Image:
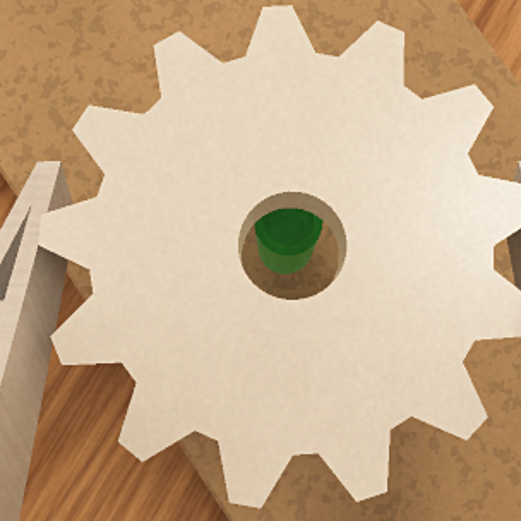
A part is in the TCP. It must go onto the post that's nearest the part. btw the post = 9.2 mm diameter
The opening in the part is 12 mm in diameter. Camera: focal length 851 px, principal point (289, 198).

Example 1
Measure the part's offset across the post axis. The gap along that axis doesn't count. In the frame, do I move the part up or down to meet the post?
up

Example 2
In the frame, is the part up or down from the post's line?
It's down from the line in the frame.
